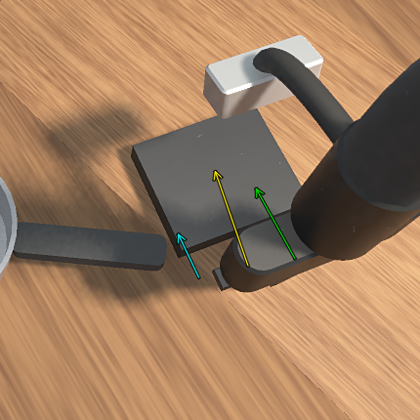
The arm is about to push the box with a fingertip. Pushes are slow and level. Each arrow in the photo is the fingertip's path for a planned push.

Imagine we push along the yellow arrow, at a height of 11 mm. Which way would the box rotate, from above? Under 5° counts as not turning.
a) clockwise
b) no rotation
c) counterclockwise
b

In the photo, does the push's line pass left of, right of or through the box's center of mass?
Through it

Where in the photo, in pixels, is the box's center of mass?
(217, 178)

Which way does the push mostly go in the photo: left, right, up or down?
up

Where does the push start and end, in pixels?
From (248, 265) to (215, 171)
